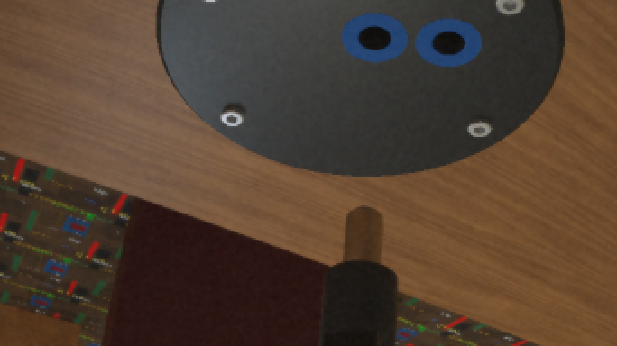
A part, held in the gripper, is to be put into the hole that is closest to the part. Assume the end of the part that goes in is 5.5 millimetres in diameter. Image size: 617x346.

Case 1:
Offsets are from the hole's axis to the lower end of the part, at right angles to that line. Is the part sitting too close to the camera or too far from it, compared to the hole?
Too far

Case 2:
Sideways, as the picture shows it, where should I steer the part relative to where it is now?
Further left

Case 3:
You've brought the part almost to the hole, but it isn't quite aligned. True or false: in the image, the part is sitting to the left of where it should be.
False

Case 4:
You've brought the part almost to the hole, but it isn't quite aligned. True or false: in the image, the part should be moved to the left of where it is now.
True
